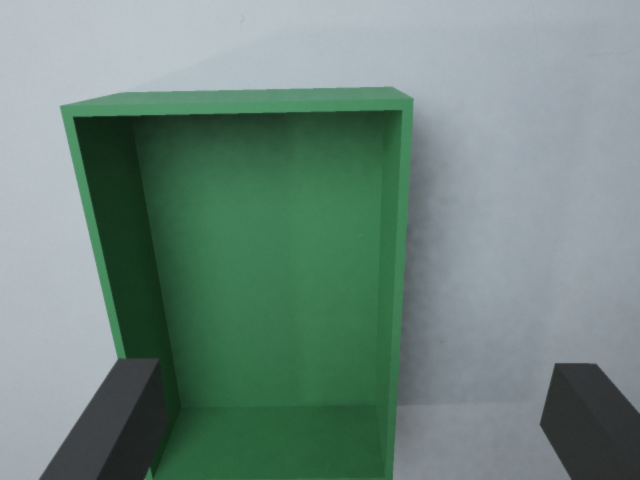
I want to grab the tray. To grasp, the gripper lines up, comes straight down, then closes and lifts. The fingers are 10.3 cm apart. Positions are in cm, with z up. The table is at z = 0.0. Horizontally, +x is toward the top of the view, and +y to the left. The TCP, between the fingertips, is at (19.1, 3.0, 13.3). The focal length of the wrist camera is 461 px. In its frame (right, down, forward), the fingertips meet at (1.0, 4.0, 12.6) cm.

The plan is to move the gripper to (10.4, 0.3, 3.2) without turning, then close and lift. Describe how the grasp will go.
It's held firmly, and lifts cleanly.
